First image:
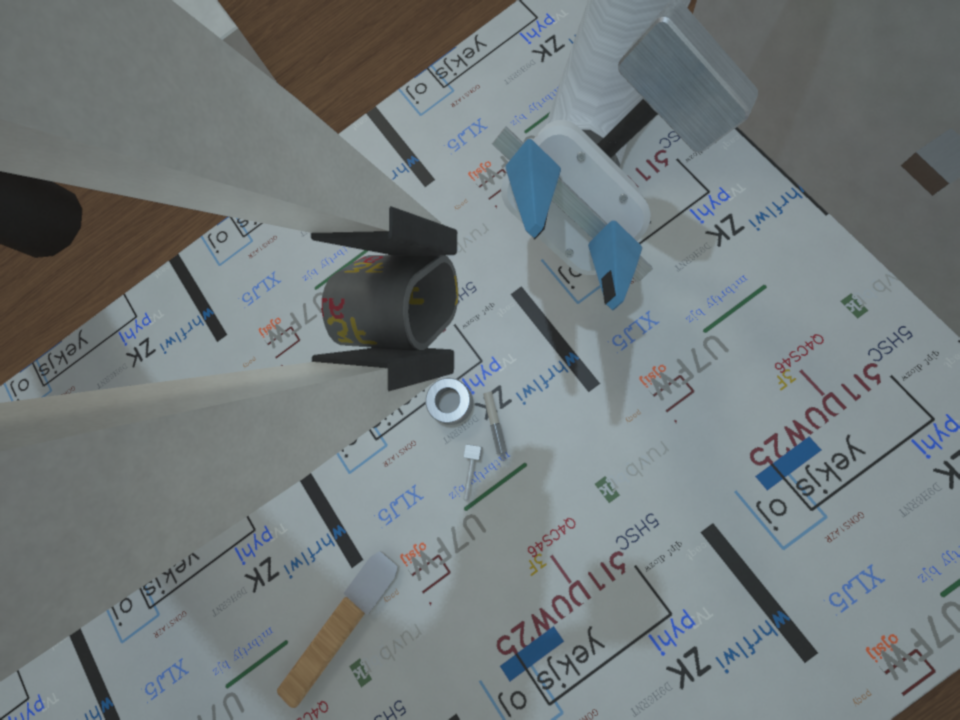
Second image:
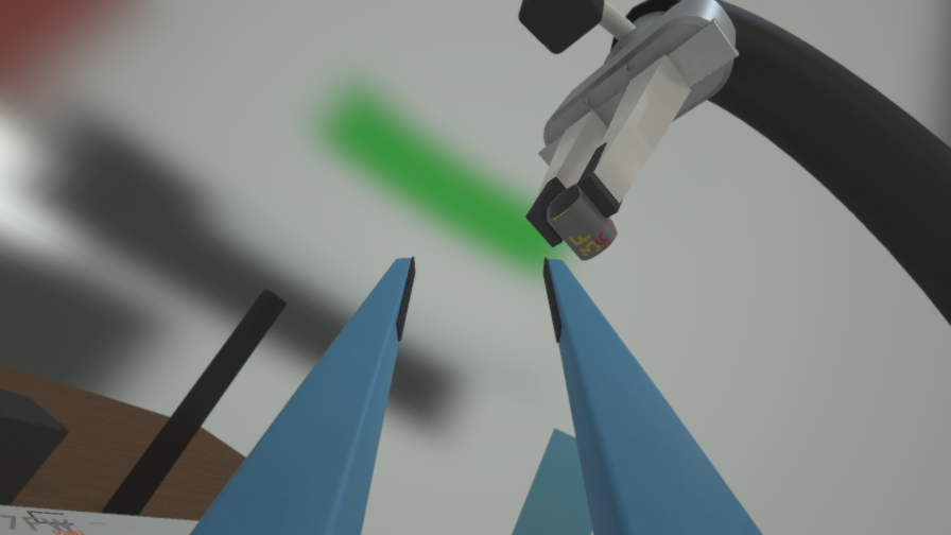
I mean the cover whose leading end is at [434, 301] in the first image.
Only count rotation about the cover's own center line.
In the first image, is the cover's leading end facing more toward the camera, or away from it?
Toward

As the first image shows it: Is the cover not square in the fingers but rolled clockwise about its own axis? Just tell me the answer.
No

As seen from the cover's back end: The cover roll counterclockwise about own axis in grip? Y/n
No

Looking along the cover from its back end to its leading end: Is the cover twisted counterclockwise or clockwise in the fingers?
Clockwise
